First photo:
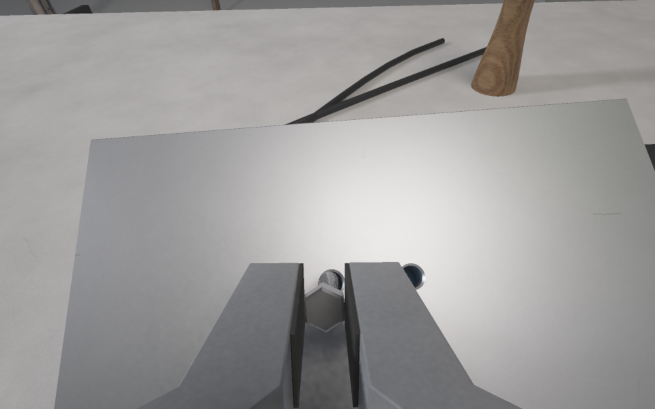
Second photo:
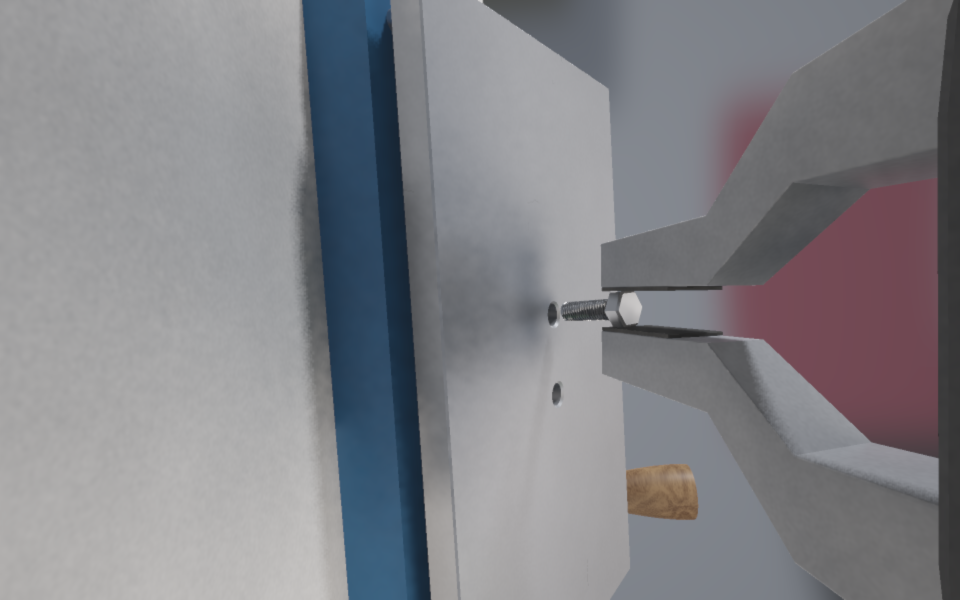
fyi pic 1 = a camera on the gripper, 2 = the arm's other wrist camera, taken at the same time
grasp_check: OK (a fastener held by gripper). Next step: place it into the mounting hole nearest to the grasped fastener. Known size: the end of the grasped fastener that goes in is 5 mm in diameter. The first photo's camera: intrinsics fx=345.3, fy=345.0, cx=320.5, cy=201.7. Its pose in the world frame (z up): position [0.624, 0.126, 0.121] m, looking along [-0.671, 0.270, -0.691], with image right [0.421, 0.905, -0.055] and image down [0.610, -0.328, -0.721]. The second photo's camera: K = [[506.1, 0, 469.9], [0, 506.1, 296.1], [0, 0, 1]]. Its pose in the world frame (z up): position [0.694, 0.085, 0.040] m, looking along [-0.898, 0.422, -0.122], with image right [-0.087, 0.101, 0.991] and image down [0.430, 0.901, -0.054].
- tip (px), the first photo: (328, 281)
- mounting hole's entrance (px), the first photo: (331, 282)
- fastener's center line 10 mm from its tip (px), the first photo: (326, 294)
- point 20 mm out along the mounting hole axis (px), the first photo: (332, 275)
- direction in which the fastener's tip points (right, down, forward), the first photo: [0.07, -0.06, 1.00]
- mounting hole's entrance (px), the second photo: (554, 314)
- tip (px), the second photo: (567, 311)
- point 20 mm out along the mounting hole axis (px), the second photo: (632, 315)
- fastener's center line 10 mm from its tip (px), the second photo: (597, 310)
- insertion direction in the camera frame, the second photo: [-0.81, 0.02, 0.59]
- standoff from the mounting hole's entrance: 3.5 mm
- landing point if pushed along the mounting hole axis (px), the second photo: (554, 311)
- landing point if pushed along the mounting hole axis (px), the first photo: (328, 282)
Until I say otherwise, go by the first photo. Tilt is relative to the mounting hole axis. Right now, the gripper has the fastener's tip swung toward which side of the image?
Right
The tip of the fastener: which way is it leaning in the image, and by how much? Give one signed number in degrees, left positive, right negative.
-3°
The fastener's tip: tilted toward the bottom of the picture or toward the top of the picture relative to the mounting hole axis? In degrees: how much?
20° up
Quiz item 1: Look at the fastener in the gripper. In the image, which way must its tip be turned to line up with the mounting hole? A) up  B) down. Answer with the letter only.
B
